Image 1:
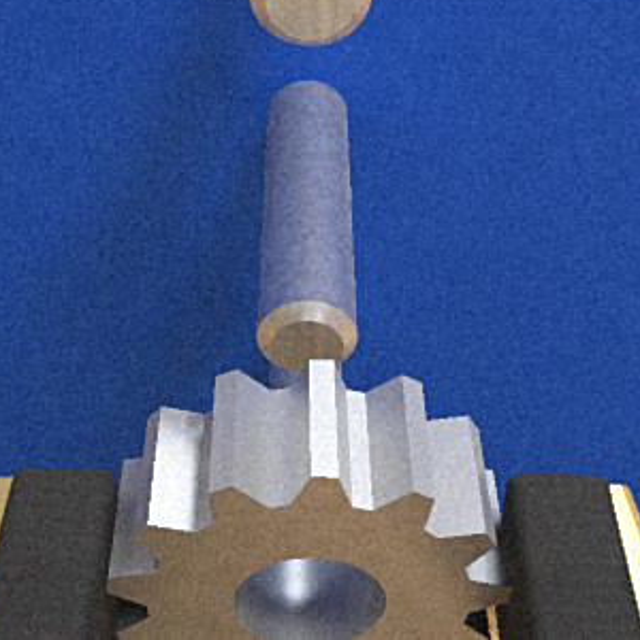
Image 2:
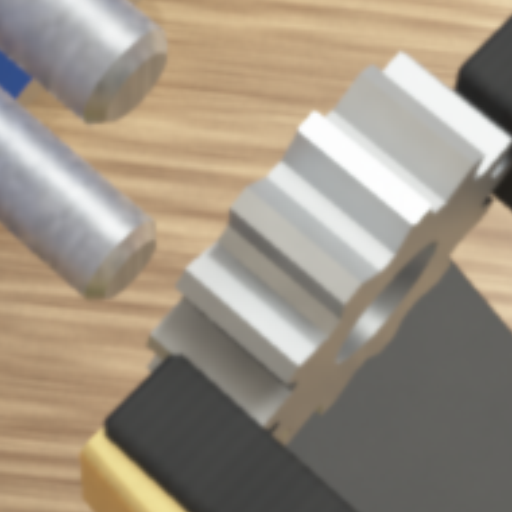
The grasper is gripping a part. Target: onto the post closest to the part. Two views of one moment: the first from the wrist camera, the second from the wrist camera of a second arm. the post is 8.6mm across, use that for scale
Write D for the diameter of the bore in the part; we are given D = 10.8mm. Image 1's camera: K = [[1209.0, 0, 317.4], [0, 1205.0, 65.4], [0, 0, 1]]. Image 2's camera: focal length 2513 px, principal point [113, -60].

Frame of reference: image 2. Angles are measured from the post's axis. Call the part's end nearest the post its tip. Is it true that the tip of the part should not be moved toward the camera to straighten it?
Yes
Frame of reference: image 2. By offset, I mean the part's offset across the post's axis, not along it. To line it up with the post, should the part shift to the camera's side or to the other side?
the camera's side
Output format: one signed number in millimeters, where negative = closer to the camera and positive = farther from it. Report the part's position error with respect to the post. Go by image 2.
0.8
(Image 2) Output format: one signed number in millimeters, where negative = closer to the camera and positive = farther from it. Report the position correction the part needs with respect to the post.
-0.8
